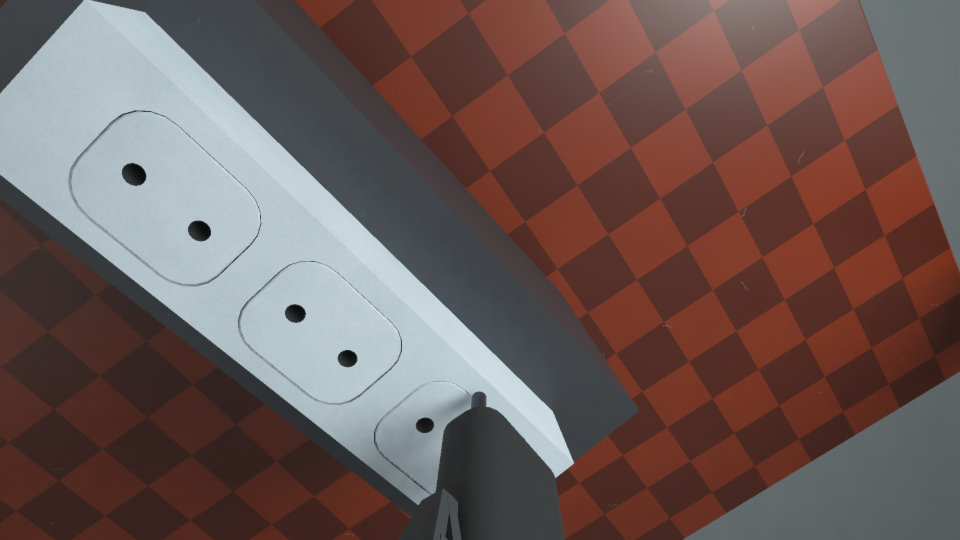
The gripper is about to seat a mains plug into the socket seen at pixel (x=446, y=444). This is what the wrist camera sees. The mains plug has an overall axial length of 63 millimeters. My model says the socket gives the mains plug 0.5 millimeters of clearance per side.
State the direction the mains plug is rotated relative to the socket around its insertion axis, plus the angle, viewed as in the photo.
clockwise, 3°
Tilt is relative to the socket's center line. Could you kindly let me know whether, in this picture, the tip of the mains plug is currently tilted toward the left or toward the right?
The tip is tilted toward the right.
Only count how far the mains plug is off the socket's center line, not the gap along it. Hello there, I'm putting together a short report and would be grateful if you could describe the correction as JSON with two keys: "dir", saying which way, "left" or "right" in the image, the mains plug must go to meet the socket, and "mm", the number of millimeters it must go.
{"dir": "left", "mm": 17}
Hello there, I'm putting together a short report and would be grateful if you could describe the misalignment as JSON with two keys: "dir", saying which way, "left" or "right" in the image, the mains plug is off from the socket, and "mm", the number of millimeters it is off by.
{"dir": "right", "mm": 17}
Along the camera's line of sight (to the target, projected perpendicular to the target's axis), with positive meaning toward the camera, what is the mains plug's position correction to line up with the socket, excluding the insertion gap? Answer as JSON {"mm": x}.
{"mm": -7}
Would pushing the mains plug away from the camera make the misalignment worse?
No
